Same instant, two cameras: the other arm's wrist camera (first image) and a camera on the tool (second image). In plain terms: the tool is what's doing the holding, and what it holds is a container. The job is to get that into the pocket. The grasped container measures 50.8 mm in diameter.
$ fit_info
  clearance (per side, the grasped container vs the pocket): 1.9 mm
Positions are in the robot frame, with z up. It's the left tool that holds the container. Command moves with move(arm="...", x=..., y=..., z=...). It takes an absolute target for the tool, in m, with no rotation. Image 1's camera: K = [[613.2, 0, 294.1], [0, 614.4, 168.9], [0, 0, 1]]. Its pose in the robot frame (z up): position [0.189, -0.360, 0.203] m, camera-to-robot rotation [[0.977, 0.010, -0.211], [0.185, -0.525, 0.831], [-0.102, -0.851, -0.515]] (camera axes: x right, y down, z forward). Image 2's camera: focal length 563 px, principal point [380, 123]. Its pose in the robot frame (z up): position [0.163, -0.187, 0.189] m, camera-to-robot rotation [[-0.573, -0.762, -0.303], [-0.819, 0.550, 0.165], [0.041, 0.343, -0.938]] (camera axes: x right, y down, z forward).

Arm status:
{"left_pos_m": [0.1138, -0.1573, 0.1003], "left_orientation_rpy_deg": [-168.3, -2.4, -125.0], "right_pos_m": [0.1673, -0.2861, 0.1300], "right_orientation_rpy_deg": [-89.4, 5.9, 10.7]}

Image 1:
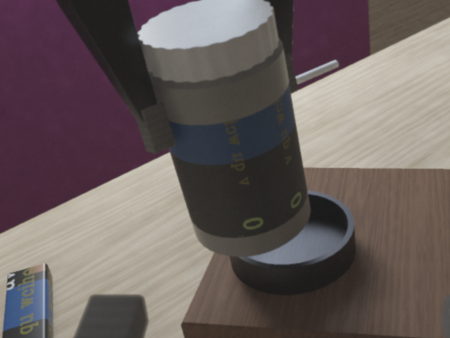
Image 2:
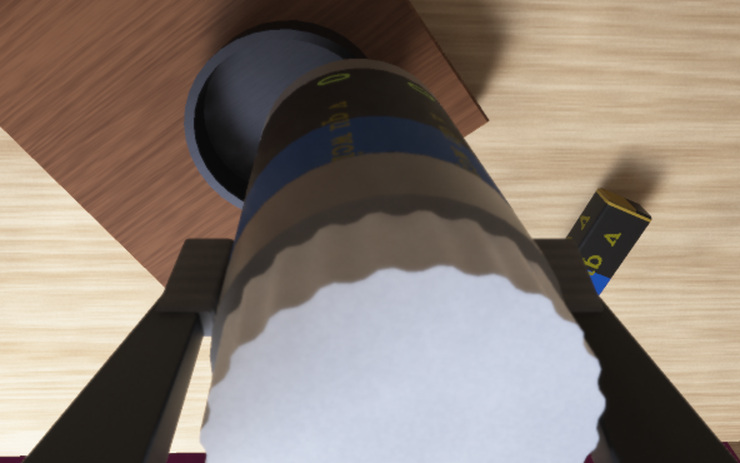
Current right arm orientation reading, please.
[-89.4, 5.9, 10.7]
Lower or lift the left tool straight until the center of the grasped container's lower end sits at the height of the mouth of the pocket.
move(arm="left", x=0.1138, y=-0.1573, z=0.0849)
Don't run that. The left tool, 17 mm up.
move(arm="left", x=0.1138, y=-0.1573, z=0.1173)
